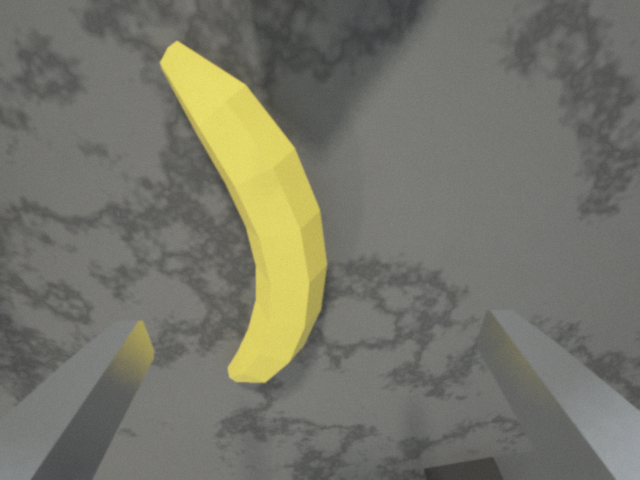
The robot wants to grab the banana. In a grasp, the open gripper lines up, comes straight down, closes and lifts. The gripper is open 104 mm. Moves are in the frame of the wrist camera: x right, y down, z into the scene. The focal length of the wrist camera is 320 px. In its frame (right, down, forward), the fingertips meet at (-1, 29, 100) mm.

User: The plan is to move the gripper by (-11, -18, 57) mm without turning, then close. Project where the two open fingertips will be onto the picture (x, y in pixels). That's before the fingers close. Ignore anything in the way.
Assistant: (188, 264) and (401, 258)

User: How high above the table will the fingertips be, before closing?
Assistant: 11 mm

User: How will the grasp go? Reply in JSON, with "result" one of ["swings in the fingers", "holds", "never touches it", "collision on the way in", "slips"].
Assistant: {"result": "holds"}

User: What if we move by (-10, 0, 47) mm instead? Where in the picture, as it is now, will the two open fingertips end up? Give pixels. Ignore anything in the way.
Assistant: (182, 305) and (409, 299)
